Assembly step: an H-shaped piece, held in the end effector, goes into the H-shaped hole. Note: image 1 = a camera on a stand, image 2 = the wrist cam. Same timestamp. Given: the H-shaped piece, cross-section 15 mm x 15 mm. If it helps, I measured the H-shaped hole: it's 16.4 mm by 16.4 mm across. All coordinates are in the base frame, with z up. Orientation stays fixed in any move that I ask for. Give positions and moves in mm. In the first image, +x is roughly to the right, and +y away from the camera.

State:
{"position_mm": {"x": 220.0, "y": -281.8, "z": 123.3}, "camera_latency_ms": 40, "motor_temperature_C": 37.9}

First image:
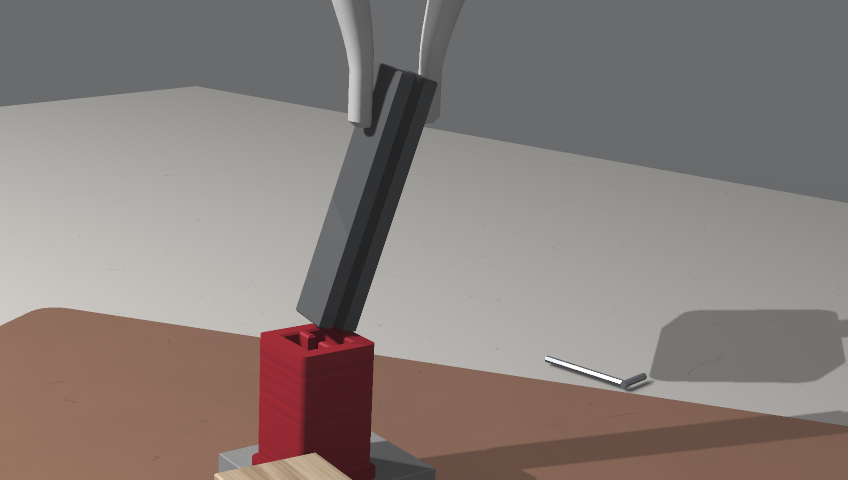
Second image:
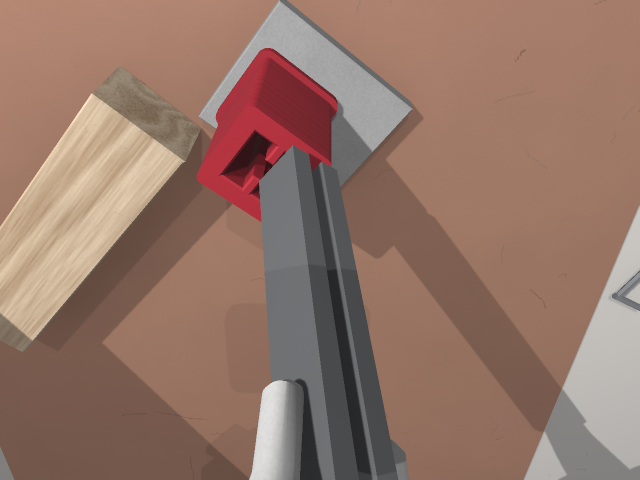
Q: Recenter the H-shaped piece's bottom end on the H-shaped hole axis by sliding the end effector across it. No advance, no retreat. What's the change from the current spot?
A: {"x": -3.5, "y": -9.0, "z": 0.0}
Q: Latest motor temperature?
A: 37.9 C
